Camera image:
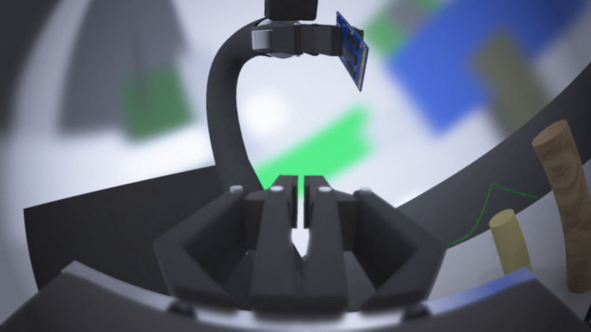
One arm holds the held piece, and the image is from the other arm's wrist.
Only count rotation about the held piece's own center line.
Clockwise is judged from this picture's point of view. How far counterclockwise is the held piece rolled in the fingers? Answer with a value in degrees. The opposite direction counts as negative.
19
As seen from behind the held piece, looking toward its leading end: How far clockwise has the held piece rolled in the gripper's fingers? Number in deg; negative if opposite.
19
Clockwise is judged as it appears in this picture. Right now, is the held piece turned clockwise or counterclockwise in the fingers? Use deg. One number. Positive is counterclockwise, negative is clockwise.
19
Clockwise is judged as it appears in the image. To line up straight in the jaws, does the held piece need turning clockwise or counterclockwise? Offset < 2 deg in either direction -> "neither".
Clockwise
